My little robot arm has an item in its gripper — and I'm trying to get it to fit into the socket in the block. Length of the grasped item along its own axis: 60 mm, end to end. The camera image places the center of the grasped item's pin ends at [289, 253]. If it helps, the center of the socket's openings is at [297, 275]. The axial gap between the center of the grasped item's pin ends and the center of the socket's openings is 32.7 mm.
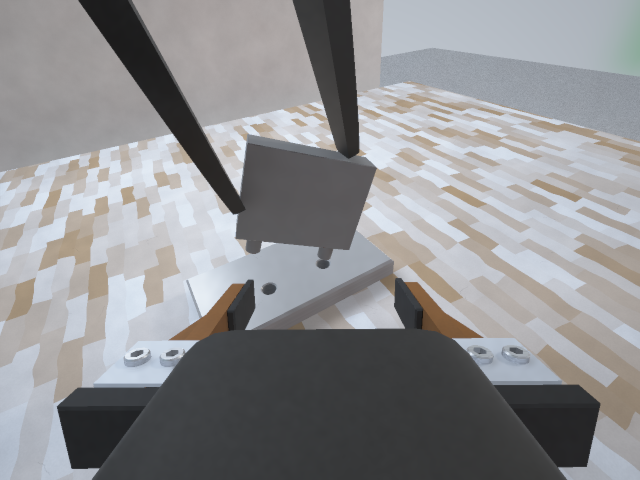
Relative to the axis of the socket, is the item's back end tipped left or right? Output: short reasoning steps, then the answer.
Lower end at [289, 253]
50 mm back along its center line: [308, 169]
If it were straight, that would be at [275, 173]
The difference has a component of 33.9 px right
At about 2.09 px/mm, that's 33.9 / 2.09 = 16.2 mm
Its back end leans asin(16.2 / 50) = 19° that way, so its lower end points left
Answer: Right
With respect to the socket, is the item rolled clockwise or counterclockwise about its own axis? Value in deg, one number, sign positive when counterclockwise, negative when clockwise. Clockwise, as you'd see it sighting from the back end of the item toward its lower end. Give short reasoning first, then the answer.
Across its lower end, its midline runs from [245, 249] to [330, 257]
Matched to the socket, that would run from [248, 258] to [324, 249]
So it's rolled about 20° clockwise
Answer: -20
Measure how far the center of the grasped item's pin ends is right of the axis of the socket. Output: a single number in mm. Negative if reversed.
-2.4
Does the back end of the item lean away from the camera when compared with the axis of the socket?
Yes
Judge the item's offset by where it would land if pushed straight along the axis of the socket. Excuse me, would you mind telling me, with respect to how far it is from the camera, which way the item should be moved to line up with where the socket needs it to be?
Farther from the camera
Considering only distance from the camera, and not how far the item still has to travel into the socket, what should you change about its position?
Move it farther from the camera
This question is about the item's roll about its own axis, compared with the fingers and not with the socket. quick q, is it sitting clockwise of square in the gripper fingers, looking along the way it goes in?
yes
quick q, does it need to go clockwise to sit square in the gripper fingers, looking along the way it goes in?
no
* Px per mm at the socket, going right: 1.5
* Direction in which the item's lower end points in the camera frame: [-0.24, 0.84, 0.48]
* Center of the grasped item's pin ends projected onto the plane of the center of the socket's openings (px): [296, 292]
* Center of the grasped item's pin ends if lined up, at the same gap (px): [290, 237]
